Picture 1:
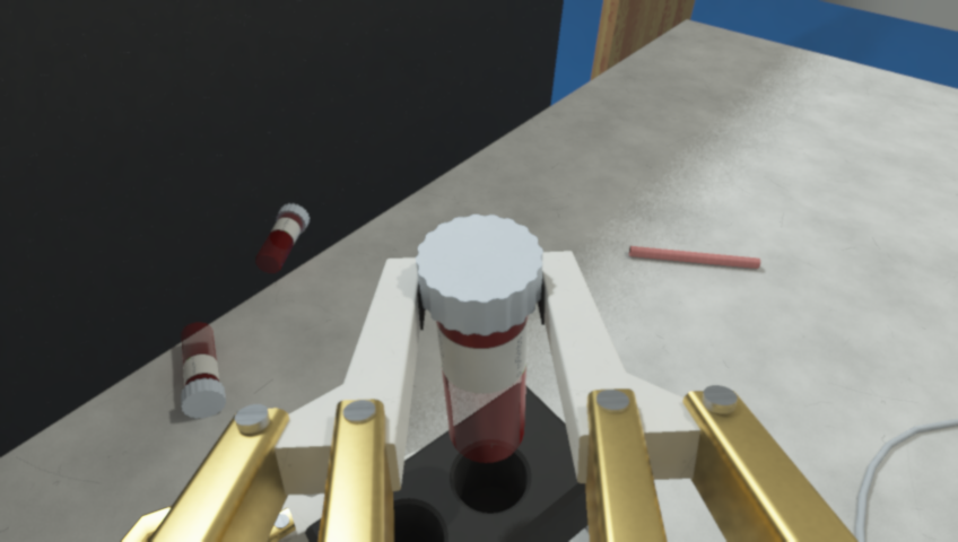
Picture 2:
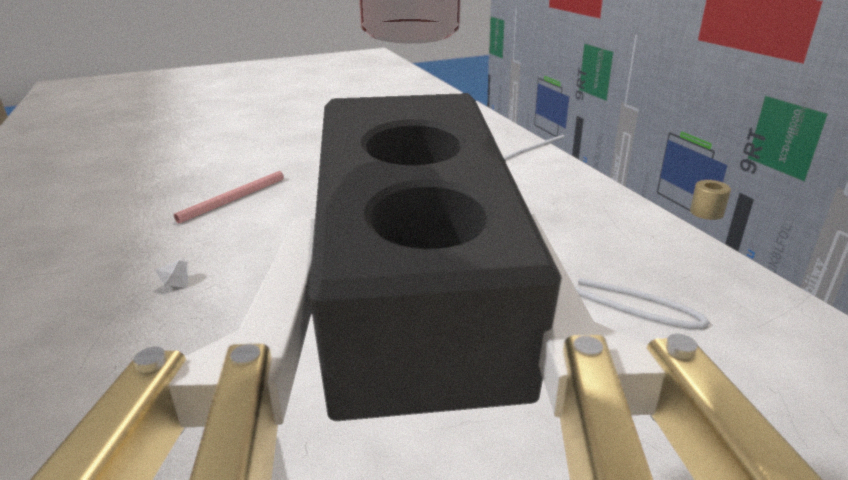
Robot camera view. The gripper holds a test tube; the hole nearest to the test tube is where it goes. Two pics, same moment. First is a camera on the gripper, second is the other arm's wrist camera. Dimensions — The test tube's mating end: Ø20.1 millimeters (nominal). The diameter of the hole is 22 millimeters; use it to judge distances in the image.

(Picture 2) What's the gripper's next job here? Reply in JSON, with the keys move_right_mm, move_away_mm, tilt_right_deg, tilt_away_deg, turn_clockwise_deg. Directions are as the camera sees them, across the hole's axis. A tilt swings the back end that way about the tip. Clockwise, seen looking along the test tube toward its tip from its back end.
{"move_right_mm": 0.4, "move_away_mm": 0.4, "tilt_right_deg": 0, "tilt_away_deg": 0, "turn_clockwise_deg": 0}
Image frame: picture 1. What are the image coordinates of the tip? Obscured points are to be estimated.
(486, 430)
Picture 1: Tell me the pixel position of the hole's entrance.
(490, 475)
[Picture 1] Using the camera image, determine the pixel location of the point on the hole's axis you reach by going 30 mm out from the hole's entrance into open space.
(488, 419)
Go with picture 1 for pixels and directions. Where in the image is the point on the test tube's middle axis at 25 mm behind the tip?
(484, 374)
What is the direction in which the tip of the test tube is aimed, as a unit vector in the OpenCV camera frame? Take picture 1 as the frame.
[0.03, 0.71, 0.70]
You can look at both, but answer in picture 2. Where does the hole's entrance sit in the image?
(413, 140)
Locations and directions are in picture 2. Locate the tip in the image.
(410, 30)
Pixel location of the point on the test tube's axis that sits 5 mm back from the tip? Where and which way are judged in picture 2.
(410, 4)
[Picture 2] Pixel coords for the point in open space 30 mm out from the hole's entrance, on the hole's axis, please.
(411, 3)
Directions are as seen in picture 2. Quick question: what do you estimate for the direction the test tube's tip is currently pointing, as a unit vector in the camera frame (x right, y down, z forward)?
[-0.01, 0.81, 0.58]
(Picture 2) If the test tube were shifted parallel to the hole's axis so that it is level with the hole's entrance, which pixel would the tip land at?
(411, 141)
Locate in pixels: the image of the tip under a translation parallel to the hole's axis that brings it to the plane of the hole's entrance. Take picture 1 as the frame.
(488, 475)
